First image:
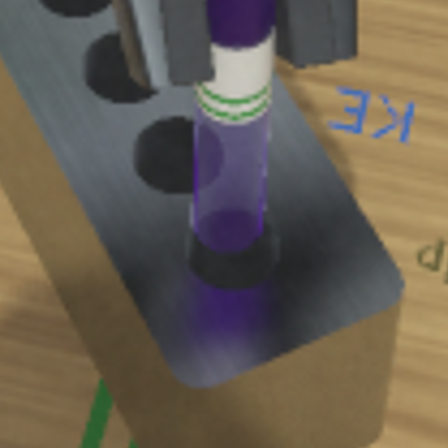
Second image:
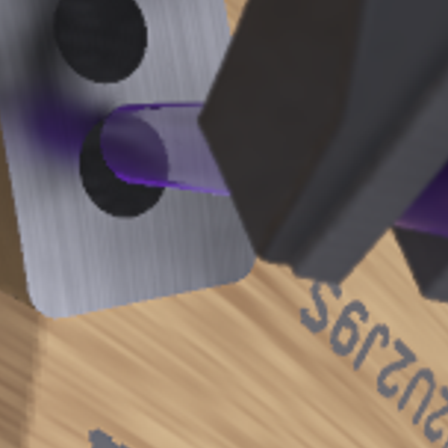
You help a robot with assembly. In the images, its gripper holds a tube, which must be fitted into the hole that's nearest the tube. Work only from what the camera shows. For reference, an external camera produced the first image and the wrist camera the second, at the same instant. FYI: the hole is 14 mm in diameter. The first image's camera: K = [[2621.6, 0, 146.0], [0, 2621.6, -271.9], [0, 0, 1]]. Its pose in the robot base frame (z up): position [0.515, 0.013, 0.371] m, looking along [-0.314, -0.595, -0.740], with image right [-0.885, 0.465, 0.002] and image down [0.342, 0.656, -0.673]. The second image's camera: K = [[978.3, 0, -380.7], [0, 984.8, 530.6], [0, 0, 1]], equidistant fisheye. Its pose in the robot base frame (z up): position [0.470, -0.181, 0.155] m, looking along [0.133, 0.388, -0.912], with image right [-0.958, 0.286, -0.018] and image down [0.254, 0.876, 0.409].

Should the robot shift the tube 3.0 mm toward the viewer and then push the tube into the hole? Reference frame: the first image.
No. Tilt the tube's back end 2° toward the viewer, pivoting on its leading end. Then make that move, and slide it straight in.
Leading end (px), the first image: (227, 225)
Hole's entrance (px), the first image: (232, 249)
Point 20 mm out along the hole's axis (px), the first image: (235, 174)
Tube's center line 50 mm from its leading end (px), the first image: (236, 13)
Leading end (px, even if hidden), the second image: (131, 143)
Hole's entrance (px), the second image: (125, 166)
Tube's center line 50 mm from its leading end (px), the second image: (387, 163)
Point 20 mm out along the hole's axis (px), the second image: (202, 181)
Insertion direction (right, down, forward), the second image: [0.02, -0.41, 0.91]
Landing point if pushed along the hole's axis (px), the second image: (126, 142)
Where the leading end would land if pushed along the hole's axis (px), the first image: (227, 230)
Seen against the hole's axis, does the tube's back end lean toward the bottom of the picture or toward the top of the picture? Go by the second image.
Up
